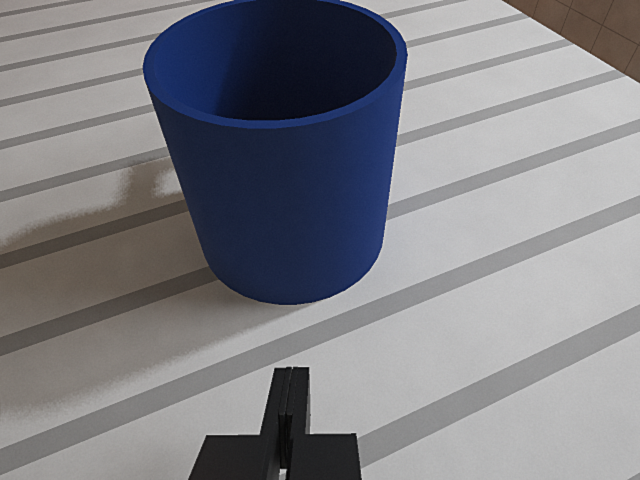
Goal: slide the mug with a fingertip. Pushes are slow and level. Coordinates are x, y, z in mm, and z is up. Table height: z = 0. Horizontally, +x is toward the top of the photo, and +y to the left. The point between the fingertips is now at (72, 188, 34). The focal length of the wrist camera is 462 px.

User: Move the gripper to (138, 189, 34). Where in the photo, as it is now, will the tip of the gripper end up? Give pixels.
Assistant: (297, 222)

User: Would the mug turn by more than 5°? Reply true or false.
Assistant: false
